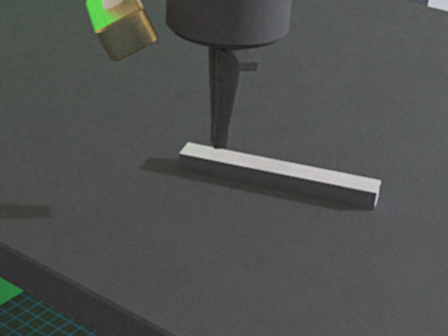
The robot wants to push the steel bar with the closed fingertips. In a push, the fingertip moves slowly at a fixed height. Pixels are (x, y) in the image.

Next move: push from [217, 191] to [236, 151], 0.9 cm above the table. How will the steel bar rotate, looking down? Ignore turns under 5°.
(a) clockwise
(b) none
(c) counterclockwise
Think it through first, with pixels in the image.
In the image, it goes mostly up.
The center of mass is at [277, 175].
The push's line passes left of the center of mass.
Pushing up, left of the center of mass, turns it clockwise.
Answer: a
